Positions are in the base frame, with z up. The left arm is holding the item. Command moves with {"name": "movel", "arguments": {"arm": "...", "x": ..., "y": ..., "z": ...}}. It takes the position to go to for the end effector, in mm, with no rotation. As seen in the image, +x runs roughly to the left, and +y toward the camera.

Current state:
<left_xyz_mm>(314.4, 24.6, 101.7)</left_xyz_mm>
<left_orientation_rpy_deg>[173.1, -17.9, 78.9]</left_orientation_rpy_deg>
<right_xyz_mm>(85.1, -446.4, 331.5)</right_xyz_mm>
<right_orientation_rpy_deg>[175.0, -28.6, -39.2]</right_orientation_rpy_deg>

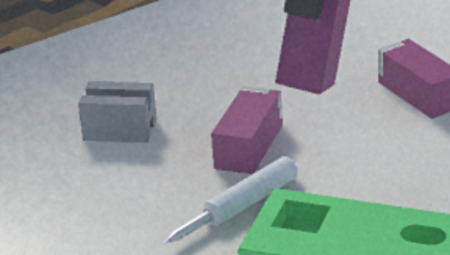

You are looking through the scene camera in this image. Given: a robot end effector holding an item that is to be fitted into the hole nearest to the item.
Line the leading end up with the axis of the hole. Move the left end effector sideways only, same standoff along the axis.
{"name": "movel", "arguments": {"arm": "left", "x": 317.9, "y": 24.9, "z": 101.7}}
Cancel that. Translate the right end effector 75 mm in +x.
{"name": "movel", "arguments": {"arm": "right", "x": 160.1, "y": -446.4, "z": 331.5}}
